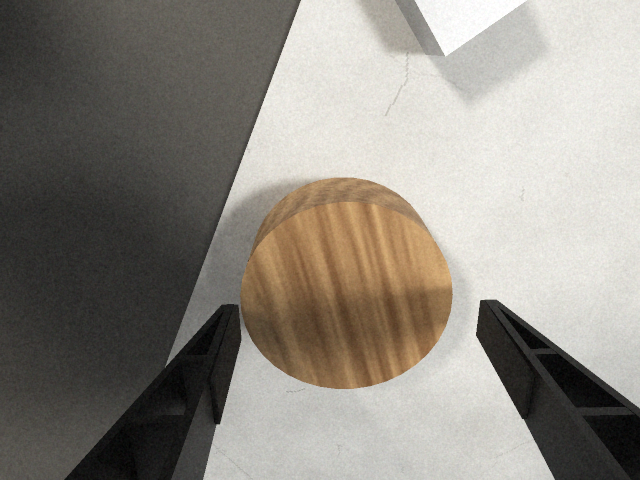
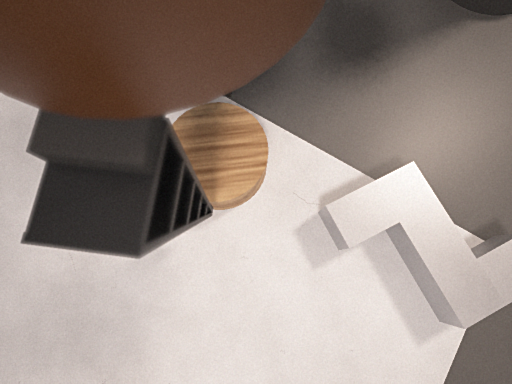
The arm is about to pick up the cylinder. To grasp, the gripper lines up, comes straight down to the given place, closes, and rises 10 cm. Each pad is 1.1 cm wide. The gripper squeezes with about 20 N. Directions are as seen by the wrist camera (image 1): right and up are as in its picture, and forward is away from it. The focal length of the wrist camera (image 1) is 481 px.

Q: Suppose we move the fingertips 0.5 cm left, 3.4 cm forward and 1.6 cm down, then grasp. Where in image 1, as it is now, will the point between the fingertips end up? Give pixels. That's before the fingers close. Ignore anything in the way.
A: [336, 351]

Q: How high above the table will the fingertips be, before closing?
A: 0.8 cm

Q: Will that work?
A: No.
